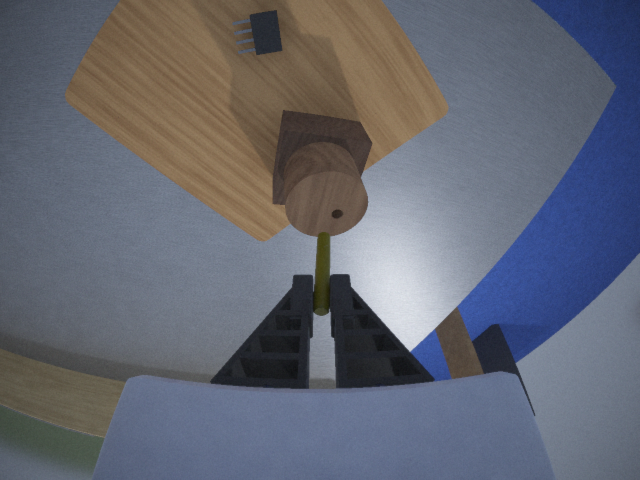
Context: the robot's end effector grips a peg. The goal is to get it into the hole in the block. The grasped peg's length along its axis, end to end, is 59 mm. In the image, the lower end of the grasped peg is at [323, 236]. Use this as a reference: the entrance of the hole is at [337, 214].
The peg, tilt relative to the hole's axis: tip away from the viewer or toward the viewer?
Away
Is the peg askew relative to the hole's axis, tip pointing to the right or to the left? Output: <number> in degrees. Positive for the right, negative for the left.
+7
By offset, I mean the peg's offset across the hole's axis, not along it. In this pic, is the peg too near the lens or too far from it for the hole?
Too near
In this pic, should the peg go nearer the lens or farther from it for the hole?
Farther
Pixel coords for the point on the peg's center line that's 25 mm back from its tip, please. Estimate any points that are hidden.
[322, 263]
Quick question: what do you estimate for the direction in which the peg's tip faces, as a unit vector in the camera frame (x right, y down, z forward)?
[0.03, -0.60, 0.80]
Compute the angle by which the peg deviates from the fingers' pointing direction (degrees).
4
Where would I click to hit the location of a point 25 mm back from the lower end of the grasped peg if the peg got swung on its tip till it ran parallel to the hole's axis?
[329, 268]
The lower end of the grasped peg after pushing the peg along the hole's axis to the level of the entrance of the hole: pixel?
[317, 200]
